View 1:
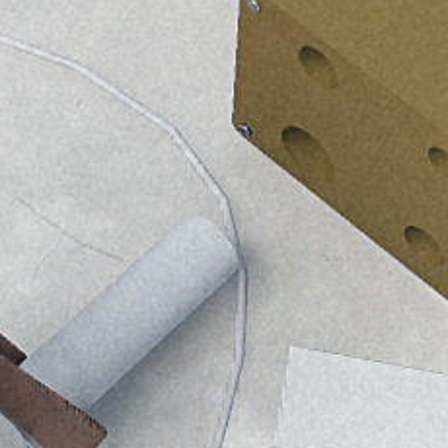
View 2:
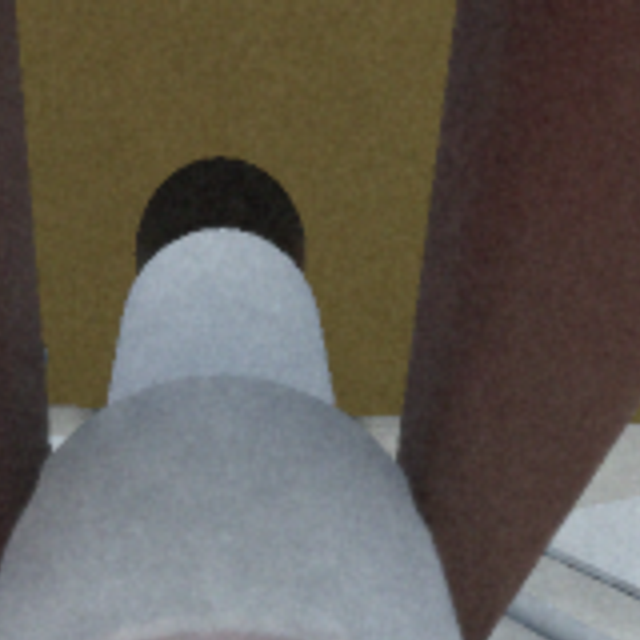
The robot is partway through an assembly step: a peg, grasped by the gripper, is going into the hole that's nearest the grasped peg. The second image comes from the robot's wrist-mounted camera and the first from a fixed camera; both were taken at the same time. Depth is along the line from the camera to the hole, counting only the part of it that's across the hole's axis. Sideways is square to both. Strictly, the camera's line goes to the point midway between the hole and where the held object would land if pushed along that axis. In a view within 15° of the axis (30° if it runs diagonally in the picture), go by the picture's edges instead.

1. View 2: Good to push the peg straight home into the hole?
Yes. It's lined up and straight, so push it straight in.
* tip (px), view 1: (211, 242)
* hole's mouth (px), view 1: (308, 154)
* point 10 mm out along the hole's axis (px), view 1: (283, 177)
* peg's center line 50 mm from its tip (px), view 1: (71, 370)
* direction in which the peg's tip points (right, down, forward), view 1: [0.69, -0.56, 0.46]
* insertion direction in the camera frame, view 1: [0.69, -0.56, 0.46]
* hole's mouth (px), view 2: (220, 256)
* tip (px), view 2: (221, 342)
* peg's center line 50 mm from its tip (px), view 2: (221, 524)
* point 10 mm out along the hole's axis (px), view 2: (220, 277)
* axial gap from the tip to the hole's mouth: 37.3 mm
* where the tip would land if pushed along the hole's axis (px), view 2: (220, 255)
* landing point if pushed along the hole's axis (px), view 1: (308, 154)
